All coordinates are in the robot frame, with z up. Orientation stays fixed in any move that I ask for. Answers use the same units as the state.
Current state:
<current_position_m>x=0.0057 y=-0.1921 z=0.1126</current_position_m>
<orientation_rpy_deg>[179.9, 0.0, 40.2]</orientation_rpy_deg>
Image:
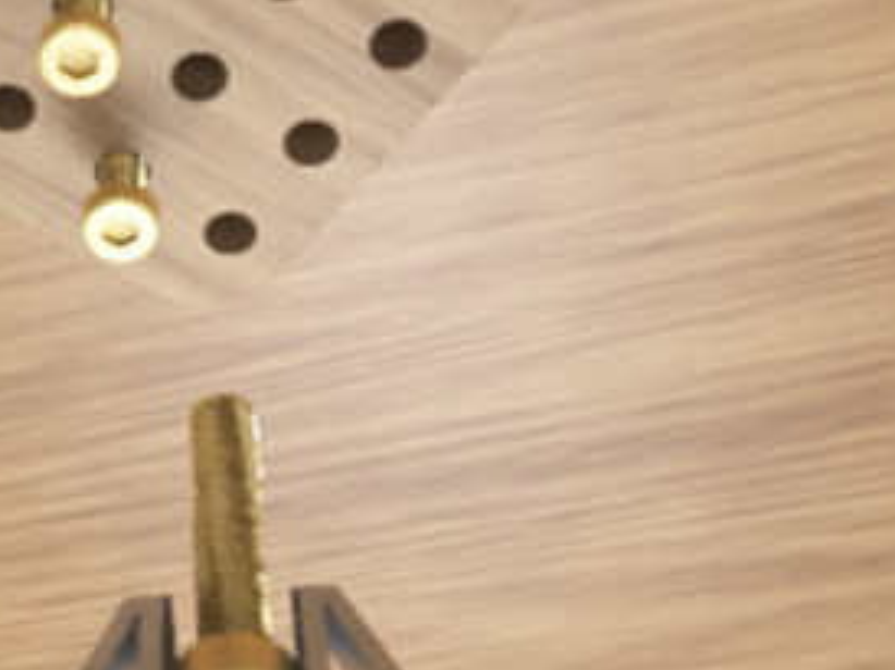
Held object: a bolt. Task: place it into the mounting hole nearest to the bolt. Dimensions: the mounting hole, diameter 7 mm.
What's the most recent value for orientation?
[179.9, 0.0, 40.2]
